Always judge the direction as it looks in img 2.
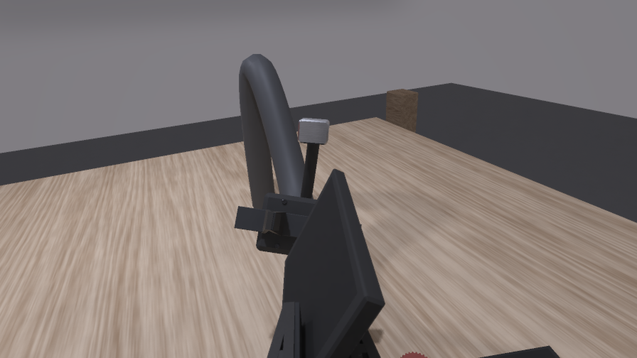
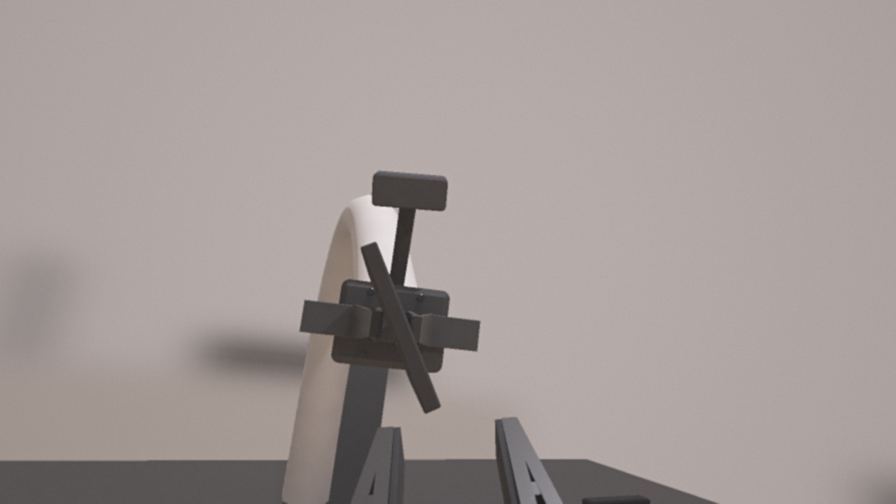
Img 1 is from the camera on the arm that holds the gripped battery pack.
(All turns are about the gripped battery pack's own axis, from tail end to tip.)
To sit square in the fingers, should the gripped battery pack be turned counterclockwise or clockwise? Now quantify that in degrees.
28.7° clockwise
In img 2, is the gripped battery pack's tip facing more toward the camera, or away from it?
toward
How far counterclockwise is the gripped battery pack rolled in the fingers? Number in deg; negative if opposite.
28.7
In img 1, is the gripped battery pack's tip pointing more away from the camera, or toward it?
away
